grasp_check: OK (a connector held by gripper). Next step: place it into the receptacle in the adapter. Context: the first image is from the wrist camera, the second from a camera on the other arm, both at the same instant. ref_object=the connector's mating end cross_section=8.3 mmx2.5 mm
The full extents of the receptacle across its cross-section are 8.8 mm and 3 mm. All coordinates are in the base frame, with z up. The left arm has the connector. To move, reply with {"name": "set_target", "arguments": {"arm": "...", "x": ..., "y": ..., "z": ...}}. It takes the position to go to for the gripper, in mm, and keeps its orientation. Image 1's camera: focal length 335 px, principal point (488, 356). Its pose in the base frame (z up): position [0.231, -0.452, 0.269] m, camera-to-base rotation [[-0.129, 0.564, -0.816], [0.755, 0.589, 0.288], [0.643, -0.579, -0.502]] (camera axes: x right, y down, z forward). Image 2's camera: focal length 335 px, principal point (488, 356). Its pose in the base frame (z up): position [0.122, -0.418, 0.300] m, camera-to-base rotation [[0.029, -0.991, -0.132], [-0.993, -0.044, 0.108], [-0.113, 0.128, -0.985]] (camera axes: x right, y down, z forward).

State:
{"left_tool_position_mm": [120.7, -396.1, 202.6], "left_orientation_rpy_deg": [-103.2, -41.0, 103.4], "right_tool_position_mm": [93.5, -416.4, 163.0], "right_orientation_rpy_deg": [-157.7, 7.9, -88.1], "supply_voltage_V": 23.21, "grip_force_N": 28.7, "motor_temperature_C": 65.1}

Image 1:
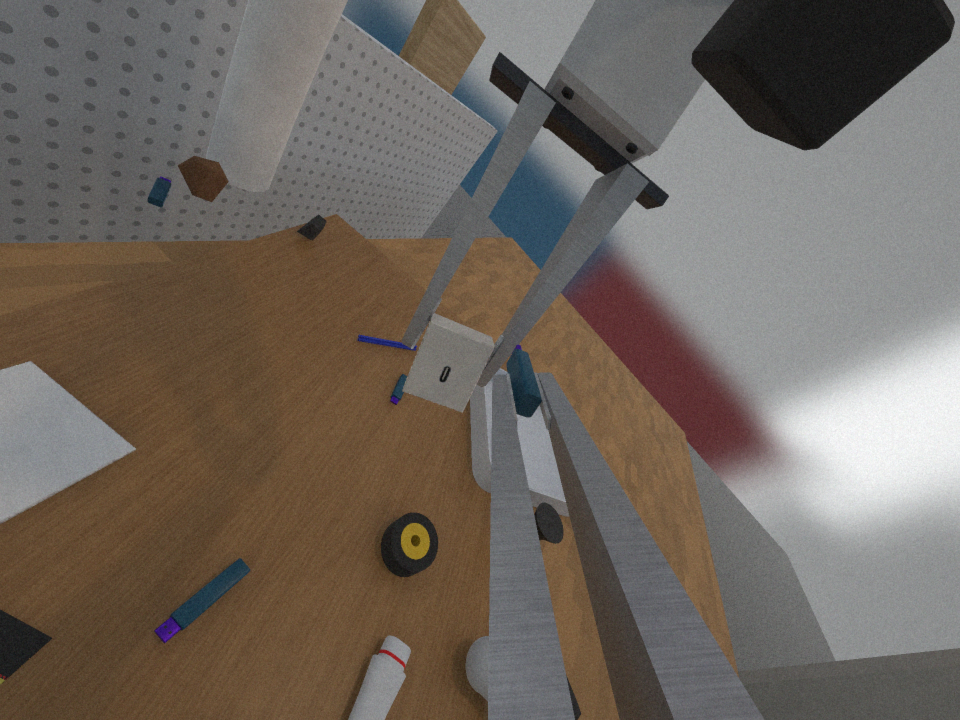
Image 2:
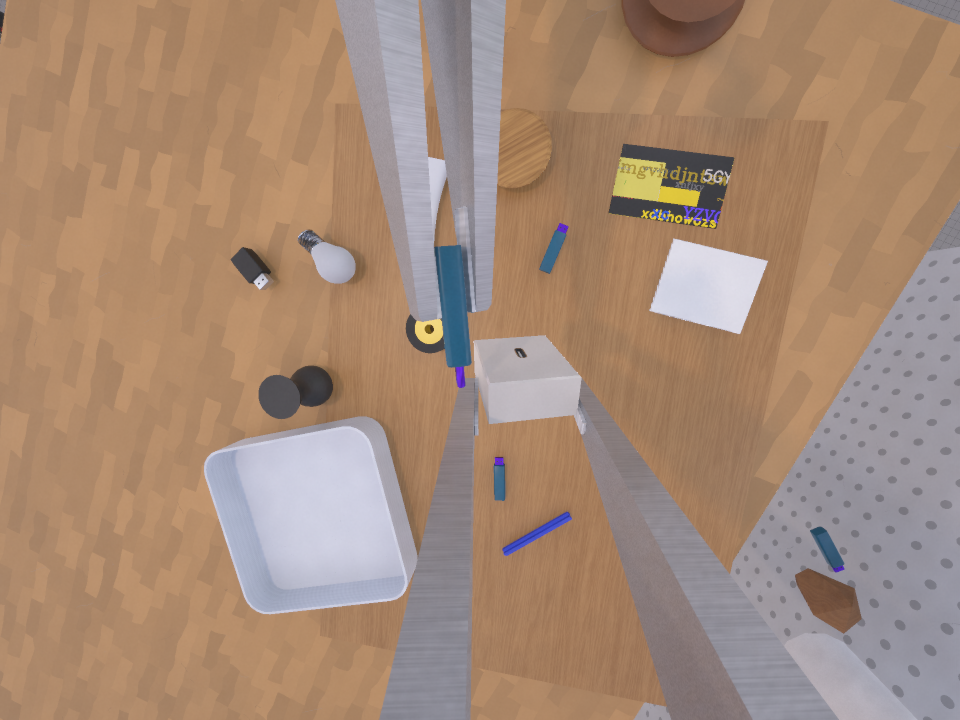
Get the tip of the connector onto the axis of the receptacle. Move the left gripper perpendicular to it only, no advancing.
{"name": "set_target", "arguments": {"arm": "left", "x": 130.2, "y": -413.8, "z": 173.1}}

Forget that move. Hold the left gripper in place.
{"name": "set_target", "arguments": {"arm": "left", "x": 120.7, "y": -396.1, "z": 202.6}}
